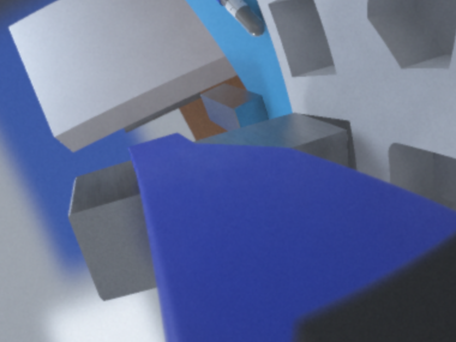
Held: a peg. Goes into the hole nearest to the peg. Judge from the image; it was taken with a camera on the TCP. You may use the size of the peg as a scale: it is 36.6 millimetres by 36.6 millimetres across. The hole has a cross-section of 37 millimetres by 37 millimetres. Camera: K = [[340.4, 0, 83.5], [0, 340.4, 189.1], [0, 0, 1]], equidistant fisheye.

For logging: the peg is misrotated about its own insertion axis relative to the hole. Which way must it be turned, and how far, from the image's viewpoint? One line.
counterclockwise 6 degrees
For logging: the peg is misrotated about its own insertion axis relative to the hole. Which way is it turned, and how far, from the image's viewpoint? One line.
clockwise 6 degrees
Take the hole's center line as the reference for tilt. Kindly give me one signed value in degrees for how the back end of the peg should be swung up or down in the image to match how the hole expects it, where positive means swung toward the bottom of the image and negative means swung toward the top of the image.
+2°
